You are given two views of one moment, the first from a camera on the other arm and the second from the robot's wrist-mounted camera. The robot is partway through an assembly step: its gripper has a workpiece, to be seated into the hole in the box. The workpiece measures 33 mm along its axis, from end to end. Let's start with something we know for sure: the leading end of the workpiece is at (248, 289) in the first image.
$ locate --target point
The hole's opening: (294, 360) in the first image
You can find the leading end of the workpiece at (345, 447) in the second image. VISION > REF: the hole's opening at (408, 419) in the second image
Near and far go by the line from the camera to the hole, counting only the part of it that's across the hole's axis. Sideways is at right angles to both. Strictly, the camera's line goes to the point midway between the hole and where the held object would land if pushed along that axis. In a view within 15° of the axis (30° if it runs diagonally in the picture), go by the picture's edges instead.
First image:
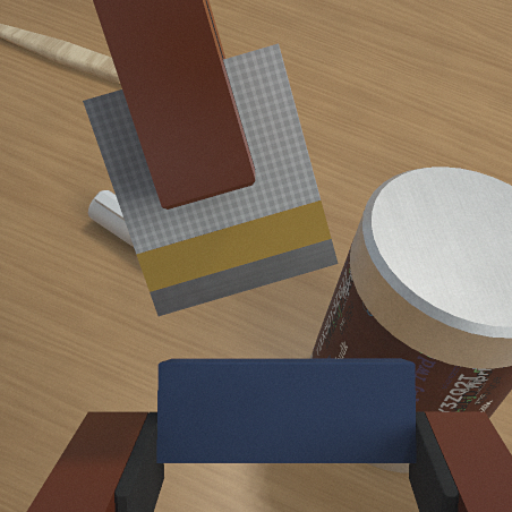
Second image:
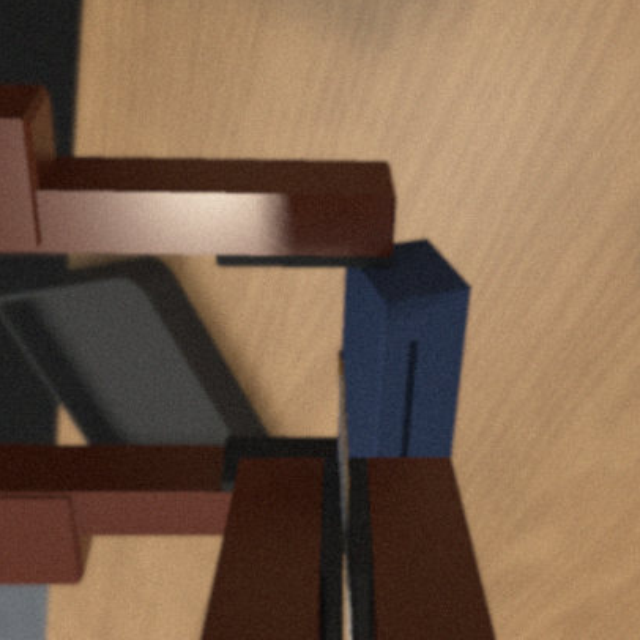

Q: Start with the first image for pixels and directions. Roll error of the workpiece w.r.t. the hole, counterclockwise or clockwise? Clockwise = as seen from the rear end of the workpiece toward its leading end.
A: counterclockwise
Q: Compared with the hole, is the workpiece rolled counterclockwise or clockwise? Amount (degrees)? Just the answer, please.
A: counterclockwise, 2 degrees
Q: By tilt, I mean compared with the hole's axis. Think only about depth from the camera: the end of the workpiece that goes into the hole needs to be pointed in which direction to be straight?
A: Toward the camera
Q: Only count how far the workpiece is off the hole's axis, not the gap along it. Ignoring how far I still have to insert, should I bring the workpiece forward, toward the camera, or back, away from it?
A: I should bring it back.
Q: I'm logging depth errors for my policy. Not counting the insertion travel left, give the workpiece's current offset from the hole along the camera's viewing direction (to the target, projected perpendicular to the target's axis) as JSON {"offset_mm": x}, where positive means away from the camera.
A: {"offset_mm": -14.7}
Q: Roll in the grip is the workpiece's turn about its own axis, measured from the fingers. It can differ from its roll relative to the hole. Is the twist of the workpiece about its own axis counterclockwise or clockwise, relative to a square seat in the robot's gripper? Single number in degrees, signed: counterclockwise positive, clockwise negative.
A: +2
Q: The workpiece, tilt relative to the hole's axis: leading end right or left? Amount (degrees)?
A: right, 16 degrees
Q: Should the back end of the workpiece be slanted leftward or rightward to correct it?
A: It should be slanted rightward.
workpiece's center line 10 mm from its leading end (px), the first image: (228, 226)
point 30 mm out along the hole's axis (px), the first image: (294, 184)
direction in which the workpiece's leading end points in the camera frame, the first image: [0.27, 0.92, 0.28]
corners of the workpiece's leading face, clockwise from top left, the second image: (338, 353), (343, 353), (352, 536), (347, 536)
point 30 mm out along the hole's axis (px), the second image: (499, 557)
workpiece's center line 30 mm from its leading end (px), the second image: (346, 560)
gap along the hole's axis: 11.3 mm
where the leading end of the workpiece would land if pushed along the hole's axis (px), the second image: (318, 399)
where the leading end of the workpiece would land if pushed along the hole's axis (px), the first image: (247, 365)
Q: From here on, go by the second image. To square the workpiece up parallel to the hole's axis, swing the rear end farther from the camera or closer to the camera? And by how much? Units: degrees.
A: farther, 24 degrees
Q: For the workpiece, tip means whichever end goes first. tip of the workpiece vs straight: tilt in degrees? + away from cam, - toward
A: +24°
